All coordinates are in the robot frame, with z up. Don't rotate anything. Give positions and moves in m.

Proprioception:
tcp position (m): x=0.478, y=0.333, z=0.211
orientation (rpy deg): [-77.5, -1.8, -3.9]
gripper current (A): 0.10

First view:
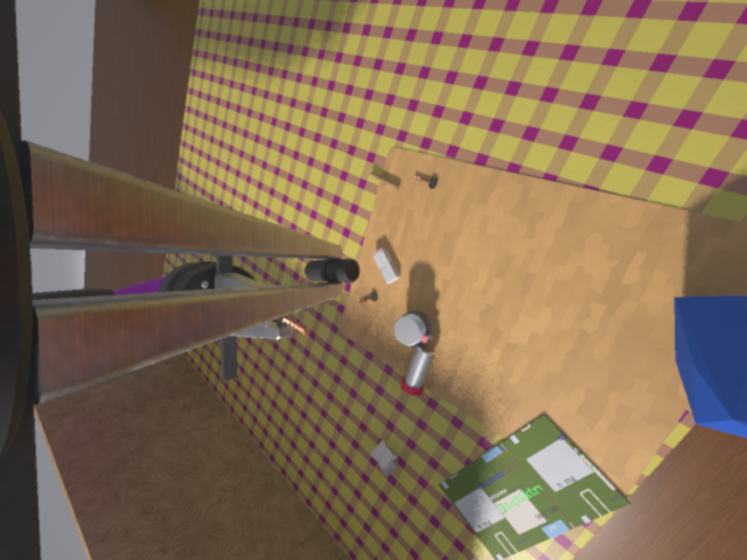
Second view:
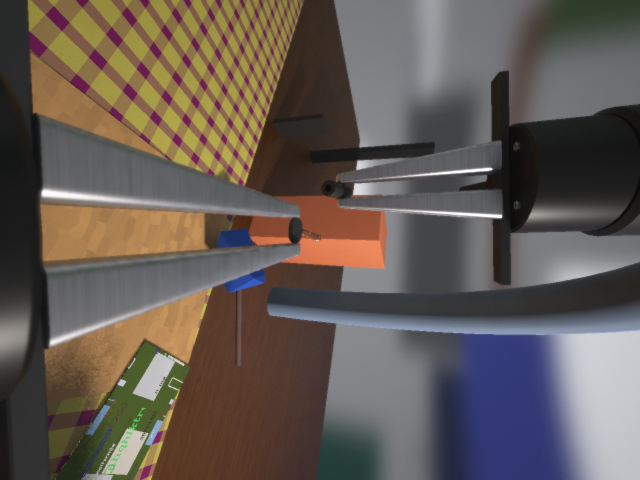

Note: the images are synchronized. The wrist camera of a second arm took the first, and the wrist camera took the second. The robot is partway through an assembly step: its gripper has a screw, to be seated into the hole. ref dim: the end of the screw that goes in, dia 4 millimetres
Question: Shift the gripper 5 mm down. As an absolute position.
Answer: x=0.478, y=0.333, z=0.206
